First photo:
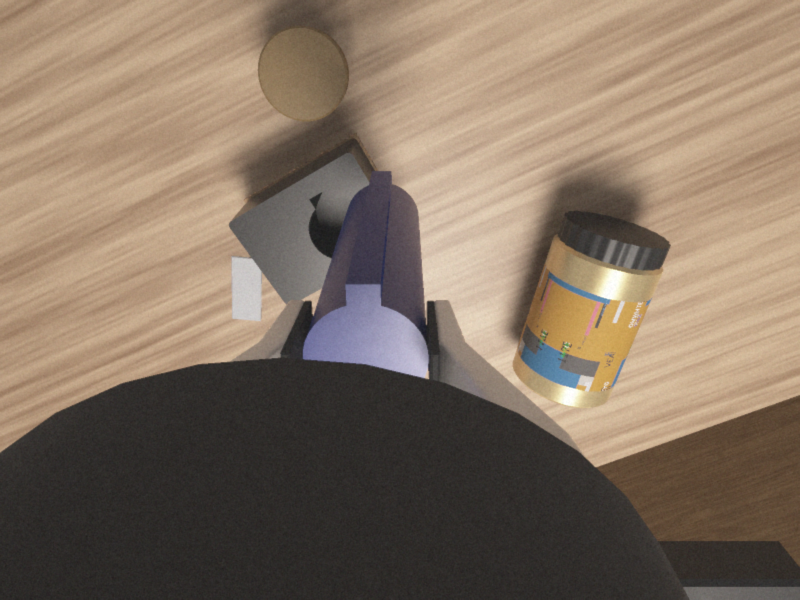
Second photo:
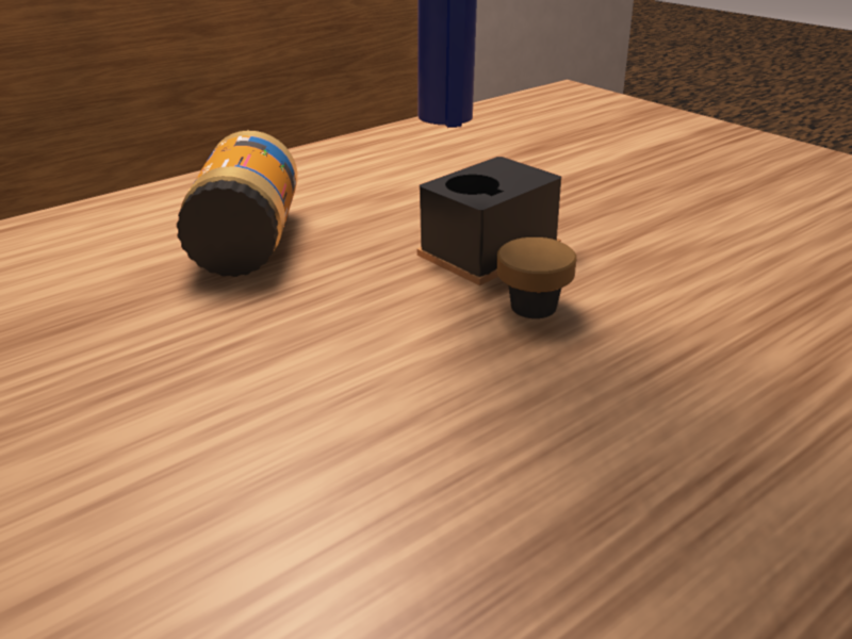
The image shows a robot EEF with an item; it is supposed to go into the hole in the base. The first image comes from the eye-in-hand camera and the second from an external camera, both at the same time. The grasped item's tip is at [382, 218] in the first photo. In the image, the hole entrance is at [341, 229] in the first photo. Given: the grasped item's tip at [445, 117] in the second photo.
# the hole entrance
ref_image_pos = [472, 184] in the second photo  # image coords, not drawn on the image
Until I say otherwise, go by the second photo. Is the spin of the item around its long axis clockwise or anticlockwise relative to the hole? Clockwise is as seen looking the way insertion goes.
clockwise
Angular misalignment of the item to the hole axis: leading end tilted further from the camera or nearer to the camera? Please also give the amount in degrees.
nearer, 1 degree
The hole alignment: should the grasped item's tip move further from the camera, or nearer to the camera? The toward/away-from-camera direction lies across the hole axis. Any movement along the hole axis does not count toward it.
further
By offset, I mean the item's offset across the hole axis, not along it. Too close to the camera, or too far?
Too close.
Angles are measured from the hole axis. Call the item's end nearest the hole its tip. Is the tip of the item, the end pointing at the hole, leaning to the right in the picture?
No
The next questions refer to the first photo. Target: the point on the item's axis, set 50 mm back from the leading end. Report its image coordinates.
[377, 265]
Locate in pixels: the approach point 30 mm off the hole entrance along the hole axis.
[336, 250]
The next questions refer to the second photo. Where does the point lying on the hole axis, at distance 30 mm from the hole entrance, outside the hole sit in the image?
[472, 134]
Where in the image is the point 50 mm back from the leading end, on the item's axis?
[447, 17]
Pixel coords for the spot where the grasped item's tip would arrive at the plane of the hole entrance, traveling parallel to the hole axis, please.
[446, 201]
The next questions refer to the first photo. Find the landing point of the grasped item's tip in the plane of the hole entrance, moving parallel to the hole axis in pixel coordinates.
[383, 189]
